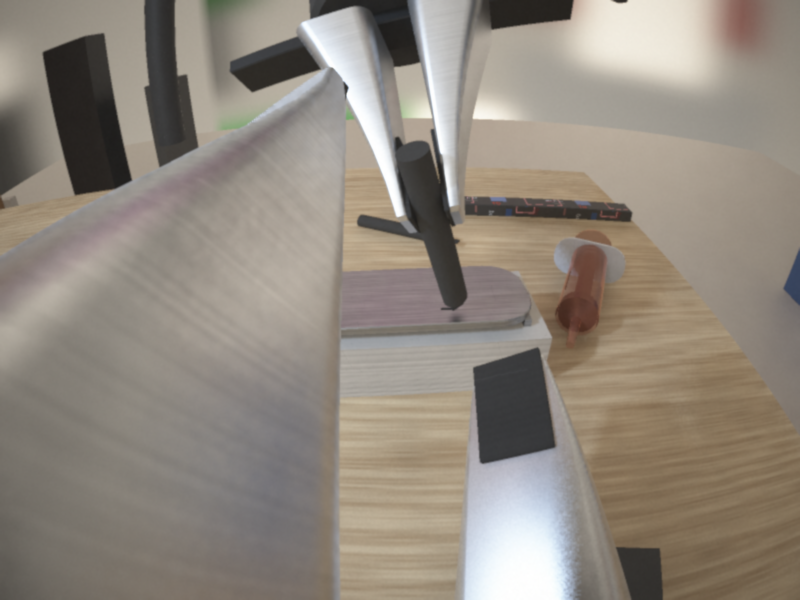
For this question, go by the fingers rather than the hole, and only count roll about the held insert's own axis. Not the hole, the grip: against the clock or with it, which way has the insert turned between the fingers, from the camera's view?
against
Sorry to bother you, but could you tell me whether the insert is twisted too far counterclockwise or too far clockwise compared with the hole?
Counterclockwise
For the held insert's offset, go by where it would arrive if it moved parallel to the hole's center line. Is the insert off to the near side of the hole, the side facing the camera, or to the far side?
near
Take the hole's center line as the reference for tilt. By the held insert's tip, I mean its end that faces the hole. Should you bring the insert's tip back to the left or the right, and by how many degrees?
The left, 11°
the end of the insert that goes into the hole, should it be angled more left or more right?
left
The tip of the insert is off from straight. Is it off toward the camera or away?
away
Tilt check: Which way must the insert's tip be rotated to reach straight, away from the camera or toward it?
The tip must be rotated 21° toward the camera.
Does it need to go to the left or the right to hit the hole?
left
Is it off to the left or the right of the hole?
right
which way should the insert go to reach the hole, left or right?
left
